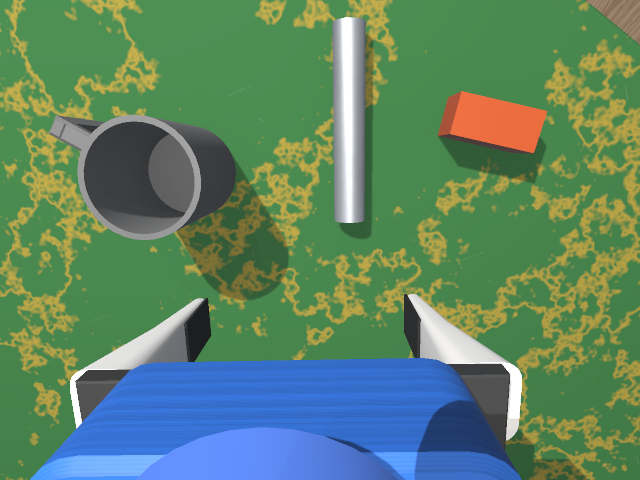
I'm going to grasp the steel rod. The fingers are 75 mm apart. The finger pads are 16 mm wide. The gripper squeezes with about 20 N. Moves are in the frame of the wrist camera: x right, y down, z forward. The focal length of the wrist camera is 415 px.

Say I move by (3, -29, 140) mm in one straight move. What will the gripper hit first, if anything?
Nothing
